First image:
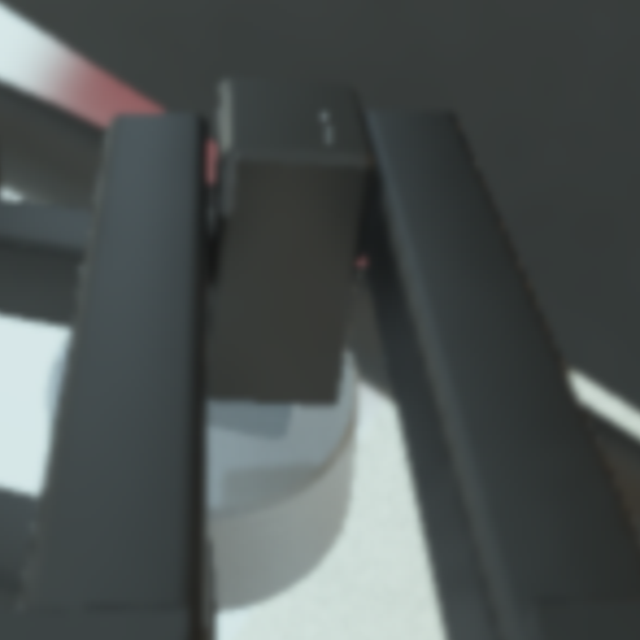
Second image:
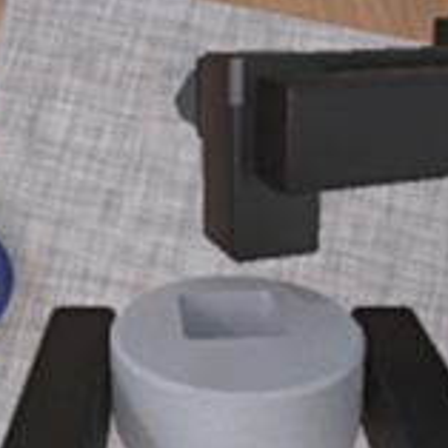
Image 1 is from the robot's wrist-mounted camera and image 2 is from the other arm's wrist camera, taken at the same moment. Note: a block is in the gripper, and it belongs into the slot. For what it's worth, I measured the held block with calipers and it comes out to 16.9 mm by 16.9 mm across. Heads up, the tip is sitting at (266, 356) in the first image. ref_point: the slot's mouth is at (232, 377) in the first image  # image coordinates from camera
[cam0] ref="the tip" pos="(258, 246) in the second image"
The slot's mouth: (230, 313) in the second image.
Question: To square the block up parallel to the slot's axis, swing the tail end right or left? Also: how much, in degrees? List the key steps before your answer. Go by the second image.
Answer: Tip at (258, 246)
30 mm back along its center line: (260, 82)
If it were straight, that would be at (261, 83)
The difference has a component of 1.2 px left
At about 5.75 px/mm, that's 1.2 / 5.75 = 0.2 mm
Its tail end leans asin(0.2 / 30) = 0° that way
So: 0°
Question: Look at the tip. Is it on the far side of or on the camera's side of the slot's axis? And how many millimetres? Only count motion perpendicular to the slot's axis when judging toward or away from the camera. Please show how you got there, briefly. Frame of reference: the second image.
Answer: The second image: tip at (258, 246), slot at (230, 313)
The first image: tip at (266, 356), slot at (232, 377)
Let g be the gap along the axis, d the offset away from the second image's camera, and s the offset to the right in the second image
s ≈ 5.0 mm
In the second image it looks 11.9 mm out along the axis: 0.89 g + 0.45 d - 0.01 s = 11.9
In the first image it looks 4.3 mm across the axis (right is positive): 0.94 d - 0.35 s = 4.3
Solving: g = 10.2 mm, d = 6.4 mm
So: far side, 6.4 mm
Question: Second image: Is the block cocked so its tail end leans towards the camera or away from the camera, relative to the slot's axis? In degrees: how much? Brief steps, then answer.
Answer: If it were straight, the block would be seen about 69° from end-on
It's seen about 72° from end-on
Its tail end leans 72 - 69 = 3° away from the camera, so its tip points towards the camera
So: away, 3°
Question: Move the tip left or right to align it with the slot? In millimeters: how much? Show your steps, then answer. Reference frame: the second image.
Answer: Tip at (258, 246), slot at (230, 313)
Gap along the axis ≈ 10.1 mm
Pushed straight in, it lands at (257, 298)
Its miss has a component of 27.6 px right
Scale that way ≈ 5.54 px/mm
Offset = 27.6 / 5.54 = 5.0 mm
So: left, 5.0 mm
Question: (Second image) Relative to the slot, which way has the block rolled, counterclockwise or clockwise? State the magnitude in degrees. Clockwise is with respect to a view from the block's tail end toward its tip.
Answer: counterclockwise, 14°
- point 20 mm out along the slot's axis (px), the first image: (236, 254)
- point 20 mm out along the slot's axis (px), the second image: (230, 204)
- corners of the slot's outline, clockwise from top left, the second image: (177, 293), (269, 289), (290, 335), (183, 340)
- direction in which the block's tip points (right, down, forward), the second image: [0.01, 0.99, 0.15]
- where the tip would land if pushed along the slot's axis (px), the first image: (263, 419)
